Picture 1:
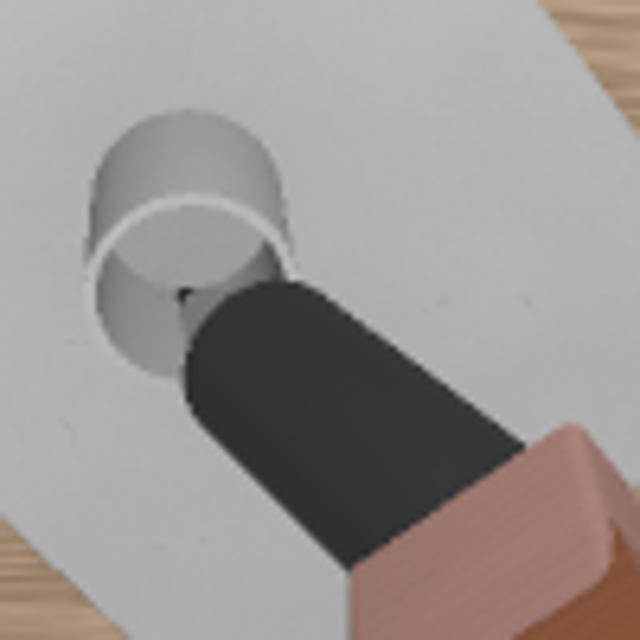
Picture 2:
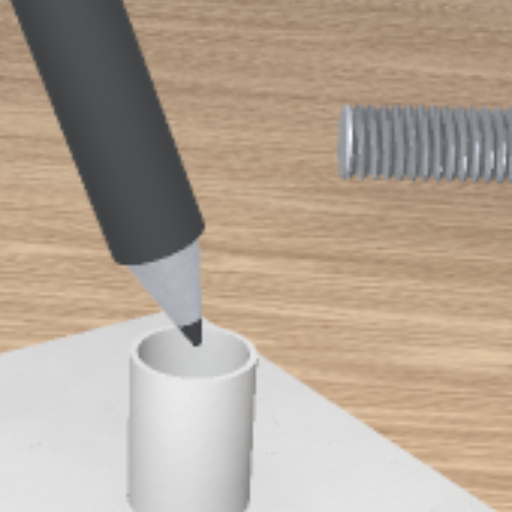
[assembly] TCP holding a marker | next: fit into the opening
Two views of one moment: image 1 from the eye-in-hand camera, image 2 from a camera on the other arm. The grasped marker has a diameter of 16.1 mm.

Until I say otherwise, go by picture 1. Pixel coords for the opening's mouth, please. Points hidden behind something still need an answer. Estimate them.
x=191, y=295
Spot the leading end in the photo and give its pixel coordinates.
x=184, y=294
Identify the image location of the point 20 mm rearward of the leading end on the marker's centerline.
x=267, y=365
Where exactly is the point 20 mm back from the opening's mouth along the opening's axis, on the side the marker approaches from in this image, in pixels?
x=196, y=380
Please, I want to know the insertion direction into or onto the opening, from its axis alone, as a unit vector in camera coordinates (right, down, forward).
[-0.17, -0.57, 0.80]
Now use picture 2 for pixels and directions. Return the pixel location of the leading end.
x=197, y=343
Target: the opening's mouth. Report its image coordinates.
x=193, y=352
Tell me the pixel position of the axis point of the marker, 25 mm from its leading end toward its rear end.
x=147, y=212
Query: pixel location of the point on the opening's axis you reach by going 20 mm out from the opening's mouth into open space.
x=197, y=242
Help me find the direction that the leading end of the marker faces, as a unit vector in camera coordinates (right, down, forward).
[0.33, 0.87, 0.38]
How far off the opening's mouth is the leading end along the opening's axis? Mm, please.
2 mm
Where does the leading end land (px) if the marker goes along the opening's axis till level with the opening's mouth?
x=197, y=354
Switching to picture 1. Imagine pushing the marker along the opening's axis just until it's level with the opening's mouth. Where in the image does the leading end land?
x=183, y=286
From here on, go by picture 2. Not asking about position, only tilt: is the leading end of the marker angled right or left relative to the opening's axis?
Right
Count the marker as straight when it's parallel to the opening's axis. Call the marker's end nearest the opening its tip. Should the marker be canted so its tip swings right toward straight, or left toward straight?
Left
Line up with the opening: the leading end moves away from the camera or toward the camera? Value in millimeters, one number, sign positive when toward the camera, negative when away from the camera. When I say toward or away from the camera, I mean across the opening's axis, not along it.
-1
